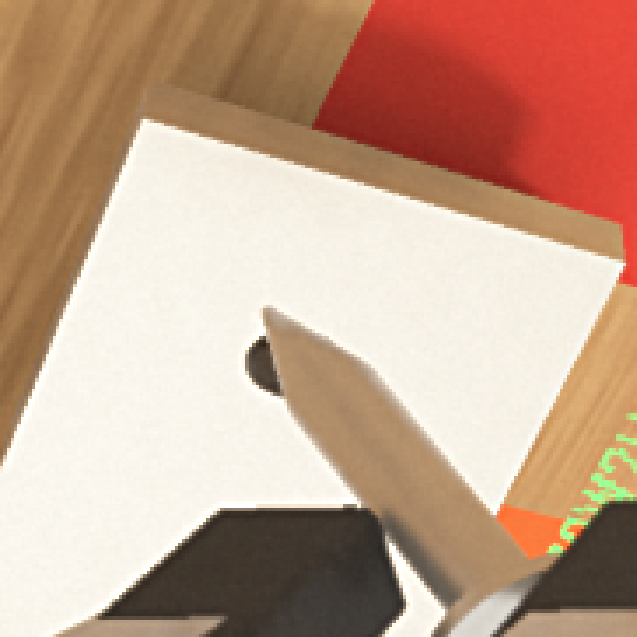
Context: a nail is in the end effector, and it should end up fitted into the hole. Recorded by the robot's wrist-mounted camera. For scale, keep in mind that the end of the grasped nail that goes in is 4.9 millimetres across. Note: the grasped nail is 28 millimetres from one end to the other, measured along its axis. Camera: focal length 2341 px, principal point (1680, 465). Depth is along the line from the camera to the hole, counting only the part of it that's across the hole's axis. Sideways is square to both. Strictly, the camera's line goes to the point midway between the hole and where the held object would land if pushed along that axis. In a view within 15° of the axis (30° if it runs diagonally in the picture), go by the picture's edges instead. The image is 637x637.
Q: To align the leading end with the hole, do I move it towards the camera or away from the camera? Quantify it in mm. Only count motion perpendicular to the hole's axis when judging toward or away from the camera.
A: 9.3 mm away
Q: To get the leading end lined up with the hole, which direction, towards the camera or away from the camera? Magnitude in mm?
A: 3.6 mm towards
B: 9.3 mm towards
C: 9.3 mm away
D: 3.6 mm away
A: C
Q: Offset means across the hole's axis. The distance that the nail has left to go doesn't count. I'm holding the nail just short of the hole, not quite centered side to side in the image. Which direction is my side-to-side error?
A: Leftward.
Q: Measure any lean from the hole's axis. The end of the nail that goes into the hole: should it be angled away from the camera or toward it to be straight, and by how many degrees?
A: Away from the camera, 6°
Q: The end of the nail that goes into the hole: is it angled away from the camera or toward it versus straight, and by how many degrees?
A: Toward the camera, 6°
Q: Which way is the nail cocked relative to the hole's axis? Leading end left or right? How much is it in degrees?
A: 28 degrees left
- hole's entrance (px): (295, 364)
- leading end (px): (266, 310)
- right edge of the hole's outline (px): (346, 367)
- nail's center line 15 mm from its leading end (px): (404, 480)
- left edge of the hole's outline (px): (243, 360)
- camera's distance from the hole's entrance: 16.7 cm
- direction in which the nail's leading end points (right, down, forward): [-0.69, -0.64, 0.32]
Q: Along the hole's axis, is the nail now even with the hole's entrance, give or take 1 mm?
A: no
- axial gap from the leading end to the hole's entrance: 7.6 mm
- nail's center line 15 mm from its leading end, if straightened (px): (254, 476)
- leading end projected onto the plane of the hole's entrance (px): (272, 235)
